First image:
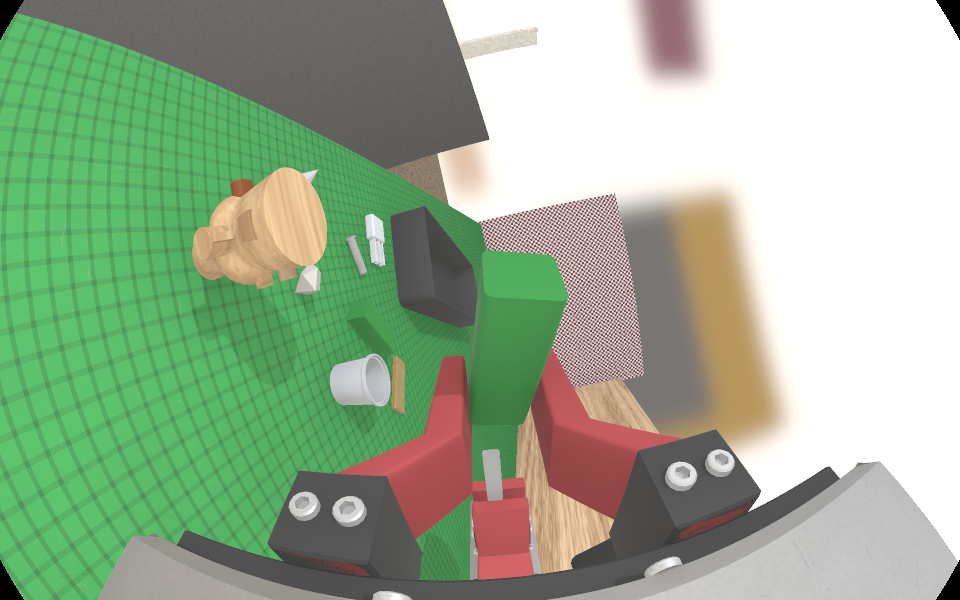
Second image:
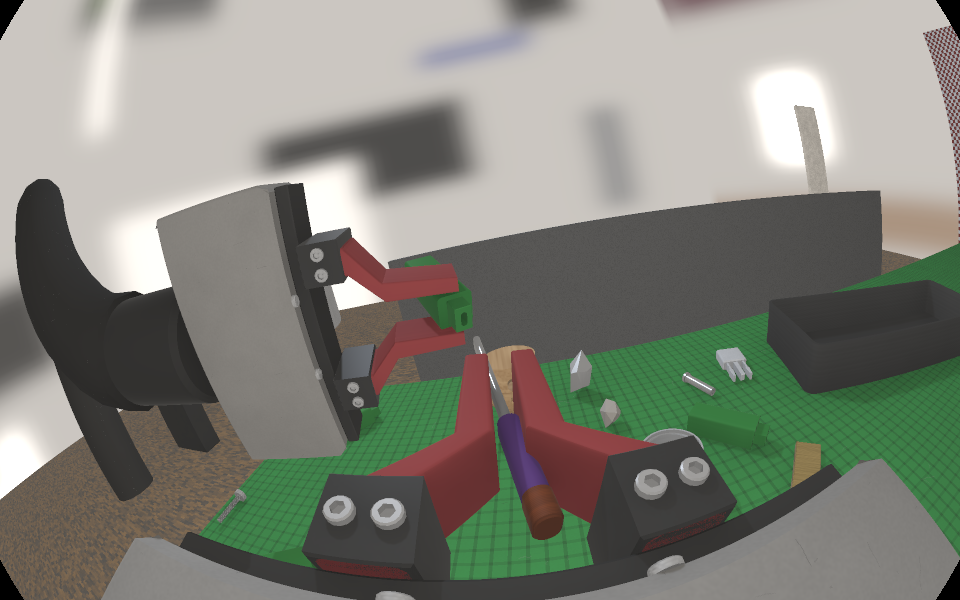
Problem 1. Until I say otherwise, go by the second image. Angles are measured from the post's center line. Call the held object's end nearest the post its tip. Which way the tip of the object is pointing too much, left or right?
It points too much to the right.
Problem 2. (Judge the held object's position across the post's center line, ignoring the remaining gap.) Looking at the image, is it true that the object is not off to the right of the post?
Yes
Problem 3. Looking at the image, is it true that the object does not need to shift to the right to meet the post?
No
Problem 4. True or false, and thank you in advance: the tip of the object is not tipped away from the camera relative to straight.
False
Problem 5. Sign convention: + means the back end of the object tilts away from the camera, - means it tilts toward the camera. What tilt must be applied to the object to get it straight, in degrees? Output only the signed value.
+13
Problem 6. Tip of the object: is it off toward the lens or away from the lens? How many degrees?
Away from the lens, 13°
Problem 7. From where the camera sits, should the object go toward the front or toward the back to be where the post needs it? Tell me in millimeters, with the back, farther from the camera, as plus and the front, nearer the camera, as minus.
+2 mm
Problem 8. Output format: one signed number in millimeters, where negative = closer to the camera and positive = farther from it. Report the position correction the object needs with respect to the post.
2
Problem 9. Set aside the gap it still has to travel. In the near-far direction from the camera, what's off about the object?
It's too near the camera.
